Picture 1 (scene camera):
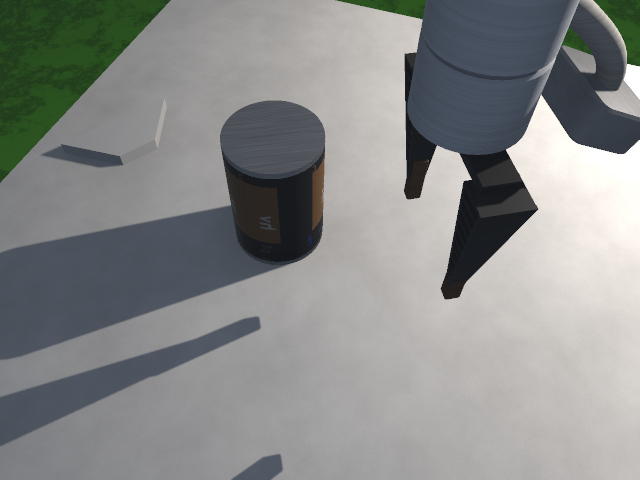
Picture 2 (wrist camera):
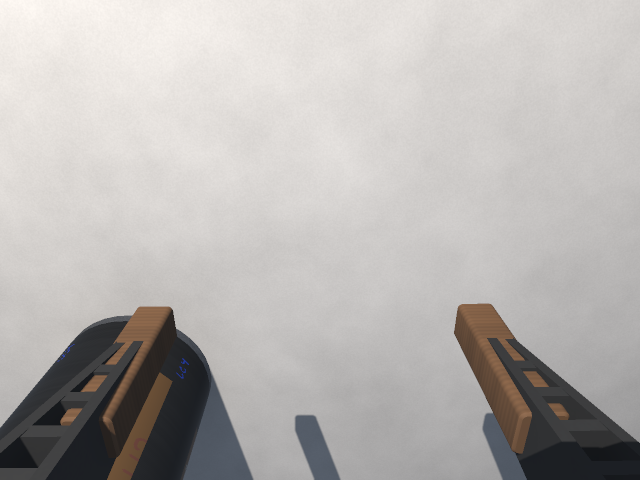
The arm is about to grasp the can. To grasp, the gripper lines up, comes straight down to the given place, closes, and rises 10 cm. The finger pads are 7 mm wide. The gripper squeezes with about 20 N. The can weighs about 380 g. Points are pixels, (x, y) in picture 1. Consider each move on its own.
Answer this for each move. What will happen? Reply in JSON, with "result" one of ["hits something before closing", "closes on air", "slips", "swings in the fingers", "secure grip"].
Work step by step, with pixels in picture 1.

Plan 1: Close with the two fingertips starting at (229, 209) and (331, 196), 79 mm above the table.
Way in: clear.
The fingers overlap it by 31 mm from their tips.
They meet a corner or a slope.
That's too steep for friction to hold.
Answer: {"result": "slips"}

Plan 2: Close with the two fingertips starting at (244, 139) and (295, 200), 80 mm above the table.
Way in: a finger hits the can at (245, 107).
Answer: {"result": "hits something before closing"}
